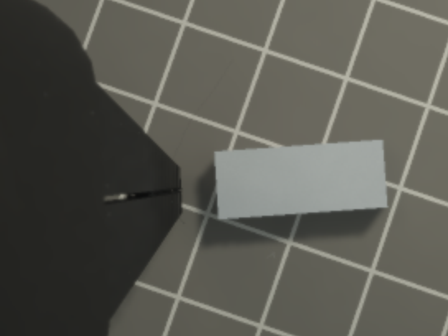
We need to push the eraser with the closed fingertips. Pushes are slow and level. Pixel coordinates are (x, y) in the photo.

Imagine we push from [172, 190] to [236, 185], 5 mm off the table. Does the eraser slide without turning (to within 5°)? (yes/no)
yes
